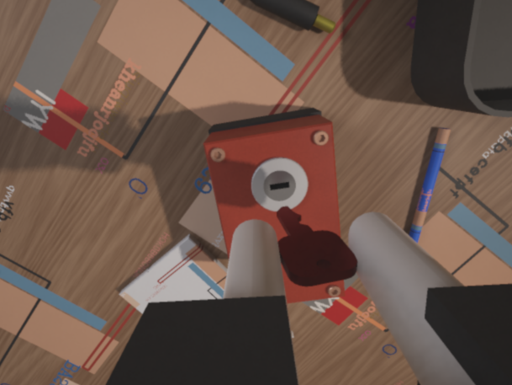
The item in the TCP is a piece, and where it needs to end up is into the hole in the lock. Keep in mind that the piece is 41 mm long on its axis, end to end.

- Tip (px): (284,208)
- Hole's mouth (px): (279,186)
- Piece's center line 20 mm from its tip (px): (302,236)
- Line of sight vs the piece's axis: 33.4°
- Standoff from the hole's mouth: 16.0 mm
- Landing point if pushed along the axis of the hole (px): (281,194)
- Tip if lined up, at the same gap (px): (283,199)
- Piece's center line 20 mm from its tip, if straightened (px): (290,232)

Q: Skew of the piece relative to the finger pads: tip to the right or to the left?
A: Left

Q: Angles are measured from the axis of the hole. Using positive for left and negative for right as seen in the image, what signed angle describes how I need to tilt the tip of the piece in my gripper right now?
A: -10.5°

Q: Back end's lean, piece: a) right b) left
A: a

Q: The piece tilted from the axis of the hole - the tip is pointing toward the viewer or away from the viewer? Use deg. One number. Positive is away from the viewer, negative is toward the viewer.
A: -8.1

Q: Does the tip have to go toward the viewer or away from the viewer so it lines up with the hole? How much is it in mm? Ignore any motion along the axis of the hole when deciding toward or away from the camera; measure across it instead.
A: 4.0 mm toward

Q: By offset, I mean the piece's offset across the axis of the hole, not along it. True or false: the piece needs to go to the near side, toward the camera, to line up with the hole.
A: True
